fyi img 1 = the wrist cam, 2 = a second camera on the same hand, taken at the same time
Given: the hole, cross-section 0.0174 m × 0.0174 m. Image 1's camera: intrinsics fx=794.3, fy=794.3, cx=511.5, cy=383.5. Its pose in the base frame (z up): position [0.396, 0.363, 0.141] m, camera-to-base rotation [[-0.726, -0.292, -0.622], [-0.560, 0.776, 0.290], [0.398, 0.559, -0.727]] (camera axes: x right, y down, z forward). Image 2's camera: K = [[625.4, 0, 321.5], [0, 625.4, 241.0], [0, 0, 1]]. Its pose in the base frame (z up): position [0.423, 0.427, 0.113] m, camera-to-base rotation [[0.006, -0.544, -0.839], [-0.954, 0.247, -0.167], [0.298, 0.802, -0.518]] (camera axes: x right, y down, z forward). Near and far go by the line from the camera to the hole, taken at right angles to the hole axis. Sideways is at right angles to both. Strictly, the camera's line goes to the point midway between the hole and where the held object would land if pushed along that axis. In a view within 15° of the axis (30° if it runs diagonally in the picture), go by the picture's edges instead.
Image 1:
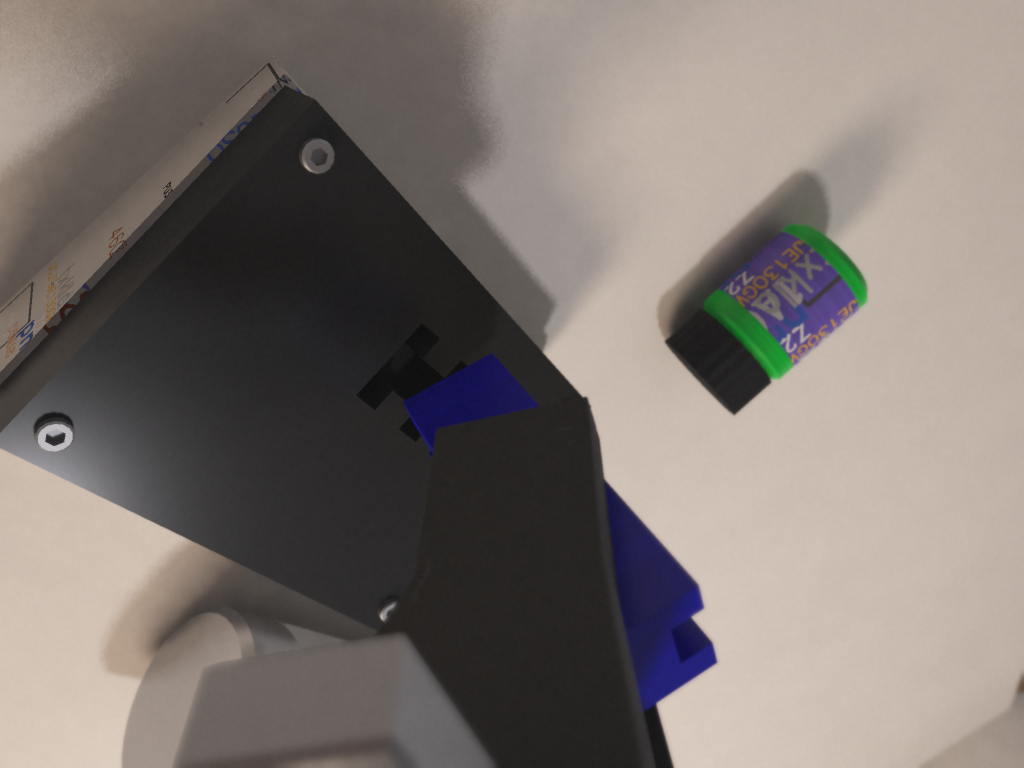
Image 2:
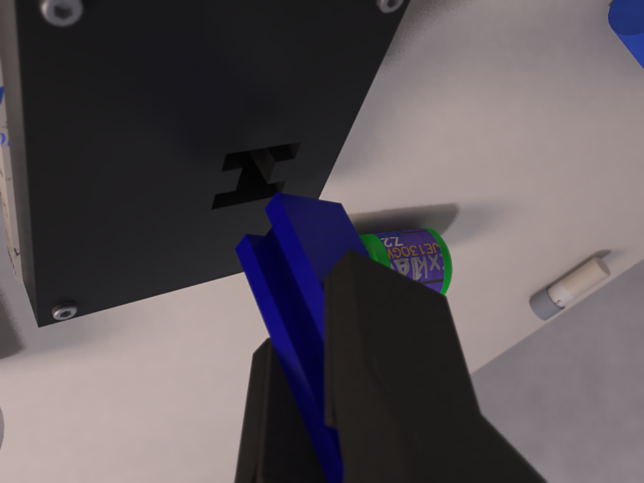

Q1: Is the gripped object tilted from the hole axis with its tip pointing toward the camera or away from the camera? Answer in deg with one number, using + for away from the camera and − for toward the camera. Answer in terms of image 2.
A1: 6
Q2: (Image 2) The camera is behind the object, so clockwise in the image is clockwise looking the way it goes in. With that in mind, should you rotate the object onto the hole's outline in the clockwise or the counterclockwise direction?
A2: Rotate it in the counterclockwise direction.
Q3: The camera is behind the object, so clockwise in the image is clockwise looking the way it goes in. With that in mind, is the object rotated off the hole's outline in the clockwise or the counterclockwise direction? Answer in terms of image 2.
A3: It's rotated off in the clockwise direction.
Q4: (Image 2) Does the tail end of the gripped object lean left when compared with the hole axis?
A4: yes
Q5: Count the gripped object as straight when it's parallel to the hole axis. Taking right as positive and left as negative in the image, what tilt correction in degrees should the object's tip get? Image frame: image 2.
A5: -4°
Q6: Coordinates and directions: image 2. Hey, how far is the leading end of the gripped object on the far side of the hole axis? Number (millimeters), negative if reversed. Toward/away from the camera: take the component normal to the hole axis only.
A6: 1.8
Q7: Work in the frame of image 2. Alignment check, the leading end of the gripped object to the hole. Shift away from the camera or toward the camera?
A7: toward
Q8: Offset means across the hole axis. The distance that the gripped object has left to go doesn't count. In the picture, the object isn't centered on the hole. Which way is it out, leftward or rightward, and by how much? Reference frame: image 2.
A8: Rightward, 0.8 mm
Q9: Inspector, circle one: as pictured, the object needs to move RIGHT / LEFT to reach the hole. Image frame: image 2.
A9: Left
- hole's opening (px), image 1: (419, 384)
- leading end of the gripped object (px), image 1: (464, 413)
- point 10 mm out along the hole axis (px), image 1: (445, 408)
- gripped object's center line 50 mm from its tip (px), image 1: (616, 619)
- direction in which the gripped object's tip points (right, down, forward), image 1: [-0.42, -0.48, 0.77]
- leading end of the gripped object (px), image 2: (288, 225)
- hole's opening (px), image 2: (255, 176)
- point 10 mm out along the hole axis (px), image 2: (275, 211)
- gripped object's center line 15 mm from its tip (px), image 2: (315, 283)
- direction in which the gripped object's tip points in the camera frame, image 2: [-0.38, -0.76, 0.53]
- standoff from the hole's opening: 13.4 mm
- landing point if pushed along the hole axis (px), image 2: (261, 178)
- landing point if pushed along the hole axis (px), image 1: (428, 380)
